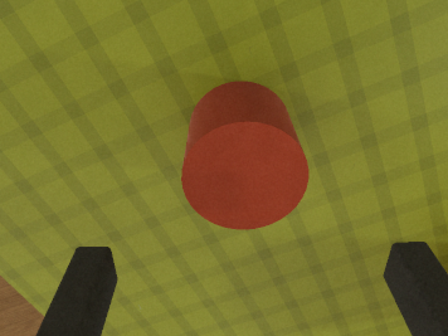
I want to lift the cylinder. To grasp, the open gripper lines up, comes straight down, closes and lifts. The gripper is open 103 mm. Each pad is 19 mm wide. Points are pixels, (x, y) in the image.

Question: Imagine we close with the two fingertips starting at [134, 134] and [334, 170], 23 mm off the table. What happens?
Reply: It's held firmly, and lifts cleanly.
